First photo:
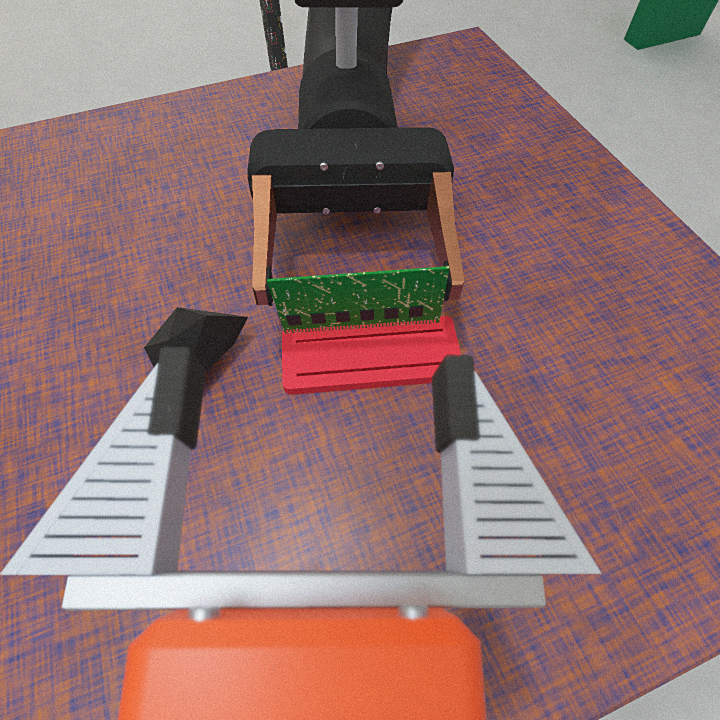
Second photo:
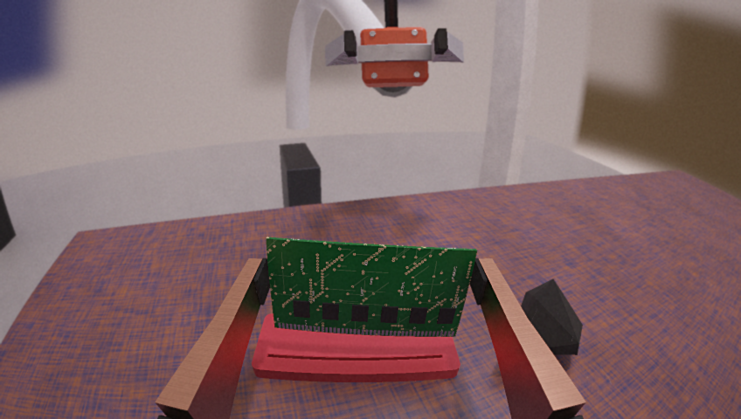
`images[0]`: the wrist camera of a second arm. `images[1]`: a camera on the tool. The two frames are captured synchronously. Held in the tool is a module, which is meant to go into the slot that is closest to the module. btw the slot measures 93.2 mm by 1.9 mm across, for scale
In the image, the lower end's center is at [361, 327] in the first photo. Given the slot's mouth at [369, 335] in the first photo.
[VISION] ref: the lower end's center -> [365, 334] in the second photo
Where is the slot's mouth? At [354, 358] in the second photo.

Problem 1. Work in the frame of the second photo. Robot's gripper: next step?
Tilt the module's top 2.2 deg left and 3.4 deg toward the camera, pivoting on its lower end. Twist it 2.1 deg counterclockwise, as seen from its top. Shift the module 0.53 cm left and 0.39 cm toward the camera. Then guide it straight in.
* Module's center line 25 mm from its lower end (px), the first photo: [360, 303]
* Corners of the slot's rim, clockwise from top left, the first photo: [299, 339], [439, 328], [440, 331], [299, 342]
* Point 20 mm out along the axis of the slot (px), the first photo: [370, 316]
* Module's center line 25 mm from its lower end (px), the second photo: [368, 295]
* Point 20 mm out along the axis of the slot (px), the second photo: [354, 332]
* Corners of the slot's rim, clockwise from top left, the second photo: [271, 354], [438, 354], [438, 357], [270, 356]
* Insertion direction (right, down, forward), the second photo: [-0.03, 0.91, 0.42]
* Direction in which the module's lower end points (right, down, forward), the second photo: [-0.07, 0.93, 0.37]
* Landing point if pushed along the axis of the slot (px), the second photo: [365, 353]
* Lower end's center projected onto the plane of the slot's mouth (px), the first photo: [361, 340]
